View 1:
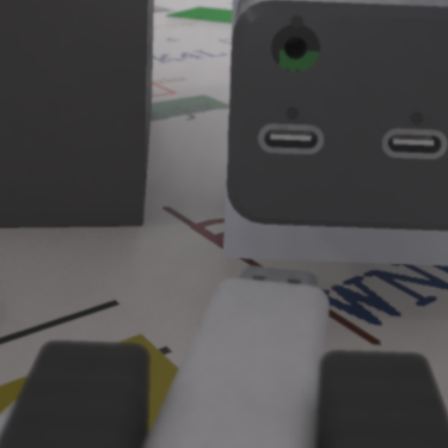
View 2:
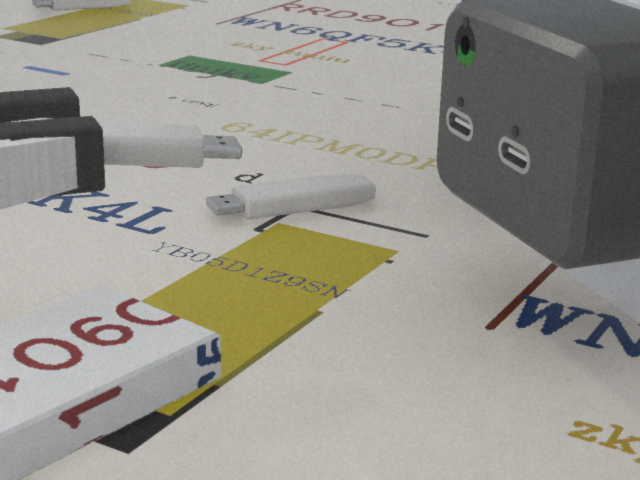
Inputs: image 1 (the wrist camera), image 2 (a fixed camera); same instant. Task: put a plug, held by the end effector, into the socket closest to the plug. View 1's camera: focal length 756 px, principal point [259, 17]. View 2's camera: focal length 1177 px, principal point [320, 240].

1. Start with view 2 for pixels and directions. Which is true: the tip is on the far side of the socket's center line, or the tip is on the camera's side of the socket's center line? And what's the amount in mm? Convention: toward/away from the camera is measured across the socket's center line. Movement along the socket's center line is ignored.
3.6 mm to the far side
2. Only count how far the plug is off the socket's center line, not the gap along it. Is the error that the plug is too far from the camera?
Yes
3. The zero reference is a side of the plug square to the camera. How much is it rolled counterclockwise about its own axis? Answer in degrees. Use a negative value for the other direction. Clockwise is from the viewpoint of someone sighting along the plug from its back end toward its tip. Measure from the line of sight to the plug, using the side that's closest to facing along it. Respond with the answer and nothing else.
-16
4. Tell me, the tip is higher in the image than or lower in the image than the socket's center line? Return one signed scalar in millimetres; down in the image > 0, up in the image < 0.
0.6
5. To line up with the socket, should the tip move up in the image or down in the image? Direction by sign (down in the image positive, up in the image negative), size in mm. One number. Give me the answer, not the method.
-0.6
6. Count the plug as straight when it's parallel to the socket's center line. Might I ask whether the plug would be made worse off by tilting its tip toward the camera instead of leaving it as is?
Yes
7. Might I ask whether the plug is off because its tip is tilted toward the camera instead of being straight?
Yes
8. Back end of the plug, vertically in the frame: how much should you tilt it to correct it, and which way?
7°, down
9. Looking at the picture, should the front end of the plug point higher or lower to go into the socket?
higher
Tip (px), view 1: [279, 279]
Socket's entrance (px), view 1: [291, 139]
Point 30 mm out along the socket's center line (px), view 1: [302, 214]
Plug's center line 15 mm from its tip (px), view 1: [261, 347]
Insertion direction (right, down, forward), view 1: [-0.01, -0.15, 0.99]
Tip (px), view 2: [238, 147]
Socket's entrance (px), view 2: [459, 123]
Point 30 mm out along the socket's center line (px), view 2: [313, 137]
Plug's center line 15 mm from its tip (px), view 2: [155, 144]
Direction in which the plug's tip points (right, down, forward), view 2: [0.97, 0.02, 0.26]
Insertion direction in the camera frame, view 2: [0.93, -0.12, 0.35]
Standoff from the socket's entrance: 43.3 mm
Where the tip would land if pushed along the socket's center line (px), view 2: [451, 127]
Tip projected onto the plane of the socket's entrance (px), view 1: [270, 148]
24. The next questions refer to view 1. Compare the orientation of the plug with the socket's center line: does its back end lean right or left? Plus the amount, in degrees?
7 degrees left
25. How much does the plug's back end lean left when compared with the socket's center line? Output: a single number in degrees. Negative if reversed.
7
